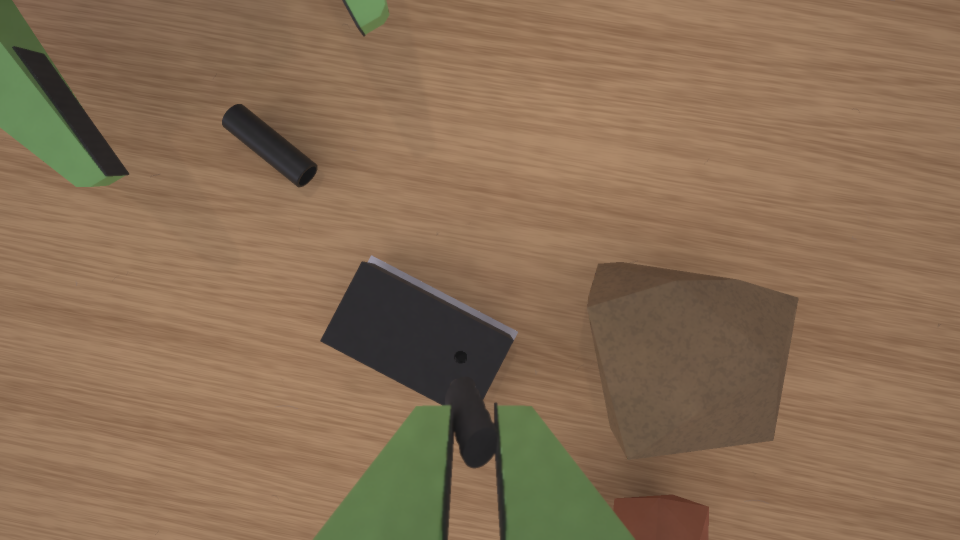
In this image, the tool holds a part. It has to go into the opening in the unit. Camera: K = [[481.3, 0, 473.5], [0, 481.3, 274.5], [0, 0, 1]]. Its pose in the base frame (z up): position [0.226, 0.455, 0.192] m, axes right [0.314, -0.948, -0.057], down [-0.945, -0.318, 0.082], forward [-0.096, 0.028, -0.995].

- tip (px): (456, 385)
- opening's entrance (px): (460, 357)
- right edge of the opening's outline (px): (467, 357)
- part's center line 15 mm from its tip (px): (467, 412)
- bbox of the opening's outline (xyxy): [454, 350, 467, 363]
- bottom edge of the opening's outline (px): (460, 363)
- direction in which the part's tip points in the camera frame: [-0.19, -0.18, 0.97]
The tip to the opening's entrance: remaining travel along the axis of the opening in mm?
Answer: Can't tell exactly from nearly end-on: probably 27 to 43 mm. A look from the side would settle it.
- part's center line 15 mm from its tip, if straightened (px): (454, 399)
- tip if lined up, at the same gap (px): (457, 375)
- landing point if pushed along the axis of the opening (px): (460, 365)
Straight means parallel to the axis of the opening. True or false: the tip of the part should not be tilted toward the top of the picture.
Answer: True
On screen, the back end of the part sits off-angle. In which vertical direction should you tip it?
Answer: Up
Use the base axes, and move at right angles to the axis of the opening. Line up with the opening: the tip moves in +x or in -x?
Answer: +x
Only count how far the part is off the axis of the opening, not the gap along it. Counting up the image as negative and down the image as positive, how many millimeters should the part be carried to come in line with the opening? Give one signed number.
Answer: -2.4 mm
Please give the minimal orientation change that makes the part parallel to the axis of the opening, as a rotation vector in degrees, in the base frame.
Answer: [-14, 7, 2]
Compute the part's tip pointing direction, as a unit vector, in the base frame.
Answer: [0.02, 0.26, -0.96]
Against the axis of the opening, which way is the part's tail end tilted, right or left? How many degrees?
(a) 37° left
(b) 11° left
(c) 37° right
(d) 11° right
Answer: d
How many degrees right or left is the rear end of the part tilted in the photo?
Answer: 11° right.
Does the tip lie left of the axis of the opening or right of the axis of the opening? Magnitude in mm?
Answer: 0.0 mm
